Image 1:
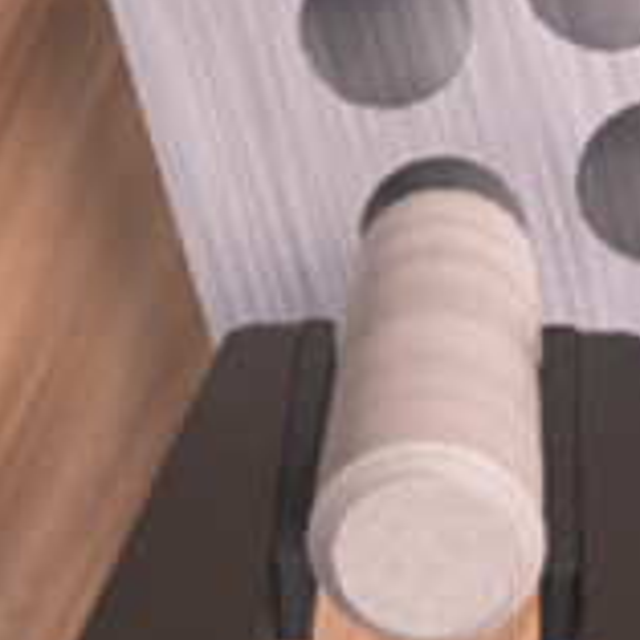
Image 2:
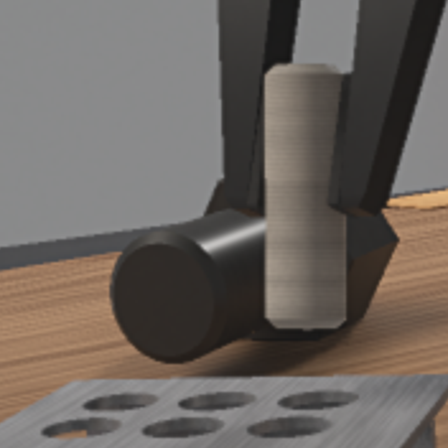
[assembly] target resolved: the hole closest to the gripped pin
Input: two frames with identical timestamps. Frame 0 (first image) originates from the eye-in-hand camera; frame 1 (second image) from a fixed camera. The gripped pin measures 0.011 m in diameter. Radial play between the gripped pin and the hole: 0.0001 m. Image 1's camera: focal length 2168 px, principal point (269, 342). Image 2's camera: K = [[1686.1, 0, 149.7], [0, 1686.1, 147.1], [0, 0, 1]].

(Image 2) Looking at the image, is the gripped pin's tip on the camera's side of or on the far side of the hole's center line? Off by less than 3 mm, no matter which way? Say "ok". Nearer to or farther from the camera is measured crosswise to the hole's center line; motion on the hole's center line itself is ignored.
ok
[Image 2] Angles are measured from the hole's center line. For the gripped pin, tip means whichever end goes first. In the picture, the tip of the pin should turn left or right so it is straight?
right
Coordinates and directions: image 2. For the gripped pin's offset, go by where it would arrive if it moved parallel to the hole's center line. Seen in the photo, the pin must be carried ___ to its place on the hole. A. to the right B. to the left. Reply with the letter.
A
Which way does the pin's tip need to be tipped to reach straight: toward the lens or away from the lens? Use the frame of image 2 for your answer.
Away from the lens, by 7.2°.
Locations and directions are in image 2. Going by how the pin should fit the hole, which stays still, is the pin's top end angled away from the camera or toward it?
The top end is angled 7.2 degrees away from the camera.
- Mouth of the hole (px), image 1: (442, 239)
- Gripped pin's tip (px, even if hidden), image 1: (445, 266)
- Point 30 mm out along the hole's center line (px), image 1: (429, 367)
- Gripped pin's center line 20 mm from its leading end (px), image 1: (434, 408)
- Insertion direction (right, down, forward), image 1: [0.10, -0.27, 0.96]
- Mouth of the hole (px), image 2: (317, 400)
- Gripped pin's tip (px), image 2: (306, 327)
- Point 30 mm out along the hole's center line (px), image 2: (299, 185)
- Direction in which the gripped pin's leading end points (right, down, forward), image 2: [0.00, 1.00, -0.05]
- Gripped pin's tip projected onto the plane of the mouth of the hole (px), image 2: (313, 401)
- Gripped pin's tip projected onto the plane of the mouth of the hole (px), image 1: (448, 228)
